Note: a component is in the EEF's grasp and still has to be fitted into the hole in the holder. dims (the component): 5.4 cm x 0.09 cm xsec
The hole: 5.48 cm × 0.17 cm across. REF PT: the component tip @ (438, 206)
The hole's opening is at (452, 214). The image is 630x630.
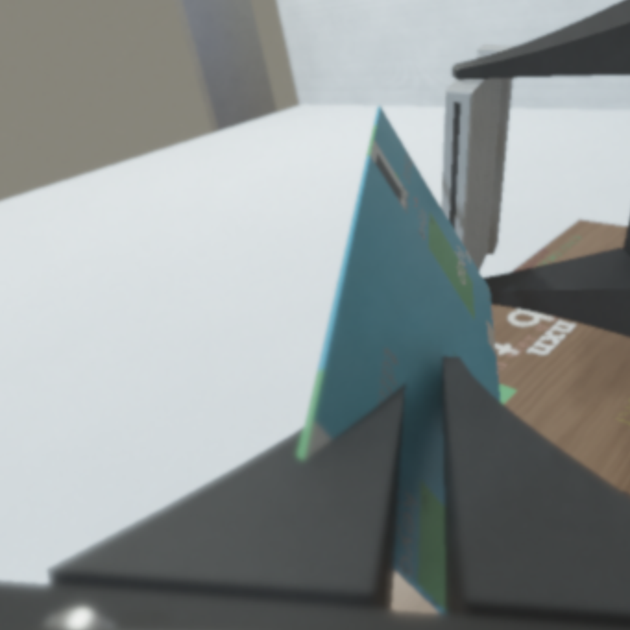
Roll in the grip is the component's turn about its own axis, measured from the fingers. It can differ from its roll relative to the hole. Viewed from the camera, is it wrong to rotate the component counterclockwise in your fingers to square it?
Yes

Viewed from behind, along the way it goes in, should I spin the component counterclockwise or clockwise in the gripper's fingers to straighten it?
clockwise

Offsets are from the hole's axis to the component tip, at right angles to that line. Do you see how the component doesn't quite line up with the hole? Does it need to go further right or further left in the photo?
It needs to go further right.

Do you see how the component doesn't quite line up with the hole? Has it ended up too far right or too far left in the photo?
It's ended up too far left.

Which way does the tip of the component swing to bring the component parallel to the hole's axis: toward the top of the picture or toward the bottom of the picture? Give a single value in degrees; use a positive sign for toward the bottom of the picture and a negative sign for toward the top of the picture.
5.3

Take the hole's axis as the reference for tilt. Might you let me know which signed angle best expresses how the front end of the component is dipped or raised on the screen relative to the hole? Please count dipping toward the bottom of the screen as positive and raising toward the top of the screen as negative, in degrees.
-5.3°

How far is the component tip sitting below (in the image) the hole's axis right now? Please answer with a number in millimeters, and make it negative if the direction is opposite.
-5.7

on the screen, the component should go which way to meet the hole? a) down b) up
a

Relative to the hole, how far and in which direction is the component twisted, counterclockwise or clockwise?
It's twisted 27.6° counterclockwise.

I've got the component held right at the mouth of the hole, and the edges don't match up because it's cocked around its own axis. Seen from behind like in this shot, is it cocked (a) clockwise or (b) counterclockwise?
b
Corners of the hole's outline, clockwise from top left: (453, 104), (460, 105), (451, 305), (445, 304)
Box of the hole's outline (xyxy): [445, 104, 460, 305]
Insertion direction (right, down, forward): [0.36, -0.49, 0.79]
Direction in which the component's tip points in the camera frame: [0.08, -0.60, 0.80]
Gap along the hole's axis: 8.2 mm
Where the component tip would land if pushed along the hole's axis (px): (448, 192)
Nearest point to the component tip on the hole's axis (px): (443, 229)
